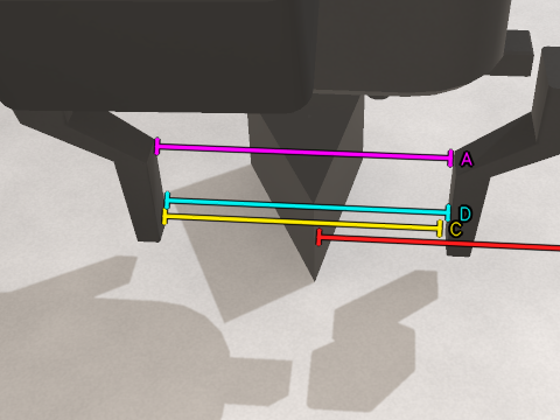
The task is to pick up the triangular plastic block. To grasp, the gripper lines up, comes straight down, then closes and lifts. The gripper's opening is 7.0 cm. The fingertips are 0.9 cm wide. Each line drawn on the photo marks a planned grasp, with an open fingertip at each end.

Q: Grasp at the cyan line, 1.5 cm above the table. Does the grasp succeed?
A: Yes.
